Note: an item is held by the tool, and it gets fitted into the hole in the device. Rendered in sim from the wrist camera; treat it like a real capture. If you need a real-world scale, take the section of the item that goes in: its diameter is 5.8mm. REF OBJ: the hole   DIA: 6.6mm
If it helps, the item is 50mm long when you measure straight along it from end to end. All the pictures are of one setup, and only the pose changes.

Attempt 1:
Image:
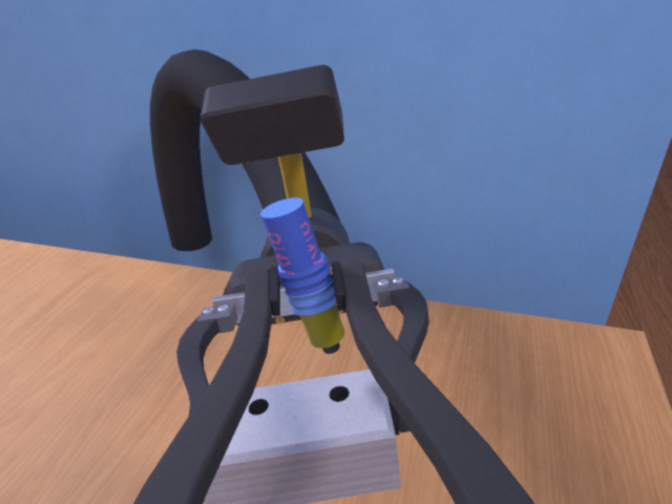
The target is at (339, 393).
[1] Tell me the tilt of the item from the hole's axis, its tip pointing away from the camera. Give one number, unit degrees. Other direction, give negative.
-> -6
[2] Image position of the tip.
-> (331, 348)
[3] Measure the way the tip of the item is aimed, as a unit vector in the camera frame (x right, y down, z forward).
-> [0.26, 0.85, 0.46]

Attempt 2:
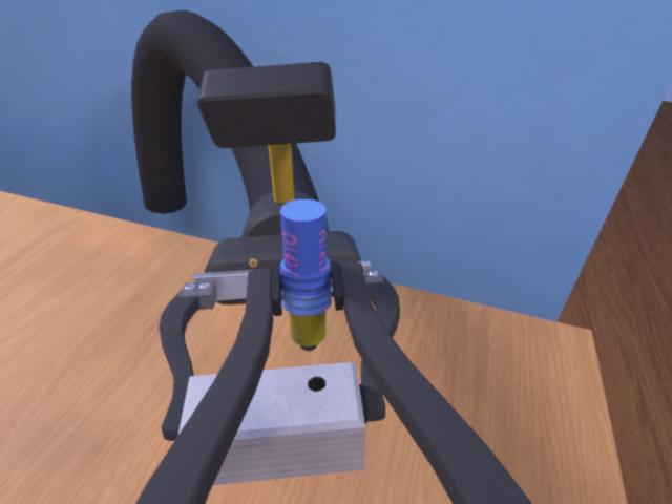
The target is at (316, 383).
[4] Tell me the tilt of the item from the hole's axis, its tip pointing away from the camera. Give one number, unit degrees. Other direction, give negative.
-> -2
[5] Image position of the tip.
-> (308, 345)
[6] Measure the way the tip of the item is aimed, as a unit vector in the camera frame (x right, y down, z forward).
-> [-0.01, 0.83, 0.56]

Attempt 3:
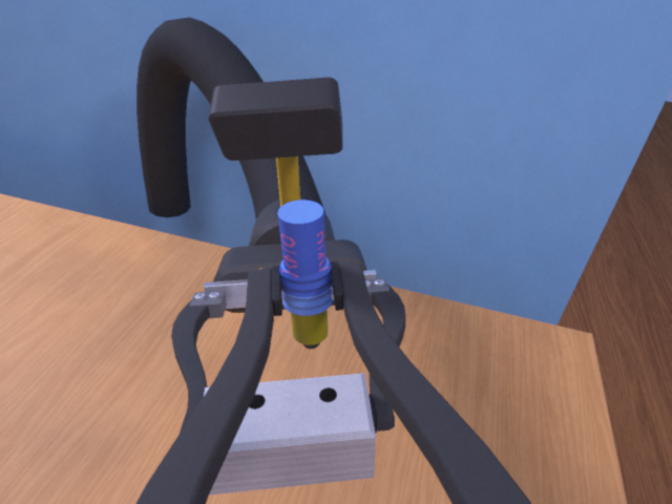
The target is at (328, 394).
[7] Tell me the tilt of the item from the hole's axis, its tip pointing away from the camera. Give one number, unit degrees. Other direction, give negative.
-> 0
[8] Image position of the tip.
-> (311, 342)
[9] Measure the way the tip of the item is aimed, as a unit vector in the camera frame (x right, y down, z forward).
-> [0.02, 0.81, 0.59]

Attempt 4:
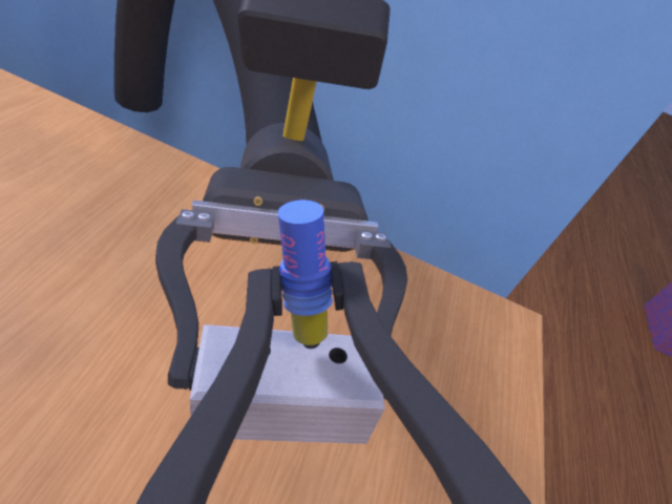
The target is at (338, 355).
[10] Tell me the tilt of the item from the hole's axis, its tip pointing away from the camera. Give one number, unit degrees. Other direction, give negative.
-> -5
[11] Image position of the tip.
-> (311, 342)
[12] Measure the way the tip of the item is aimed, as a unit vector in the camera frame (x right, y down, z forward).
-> [0.02, 0.81, 0.59]

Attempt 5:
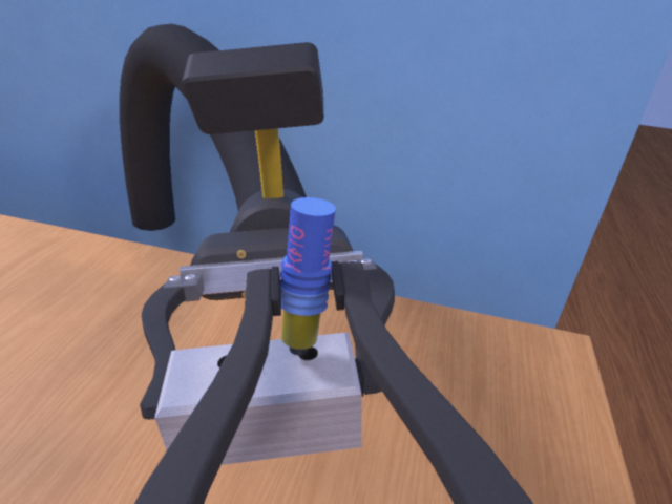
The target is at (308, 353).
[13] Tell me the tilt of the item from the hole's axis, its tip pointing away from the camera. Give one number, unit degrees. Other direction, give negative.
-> -3
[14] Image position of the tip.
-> (298, 349)
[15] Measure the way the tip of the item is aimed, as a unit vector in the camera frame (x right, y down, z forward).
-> [-0.13, 0.87, 0.48]

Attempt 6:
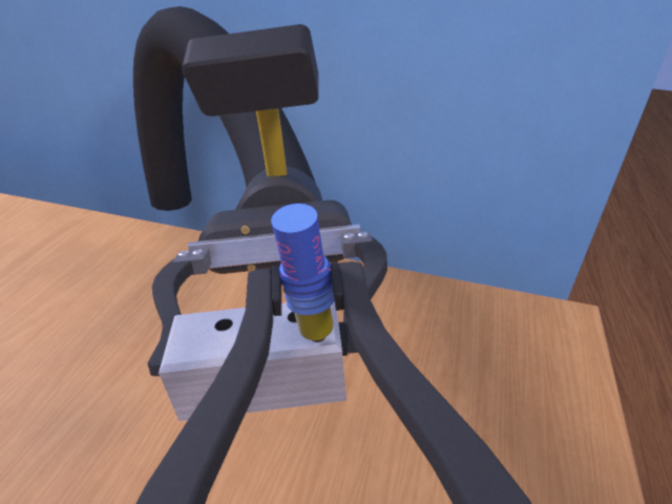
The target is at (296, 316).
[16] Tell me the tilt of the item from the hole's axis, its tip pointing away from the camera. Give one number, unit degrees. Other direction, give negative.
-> +7
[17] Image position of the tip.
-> (318, 335)
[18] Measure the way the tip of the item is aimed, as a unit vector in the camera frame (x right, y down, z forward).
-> [0.09, 0.73, 0.68]

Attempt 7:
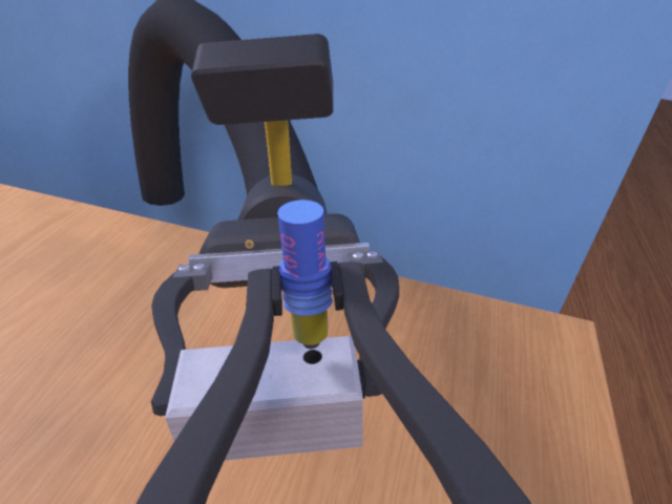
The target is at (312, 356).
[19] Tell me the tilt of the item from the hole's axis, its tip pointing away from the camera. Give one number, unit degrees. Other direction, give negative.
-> 0
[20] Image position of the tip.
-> (311, 342)
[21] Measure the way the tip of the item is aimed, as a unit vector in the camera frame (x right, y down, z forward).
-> [0.02, 0.81, 0.59]
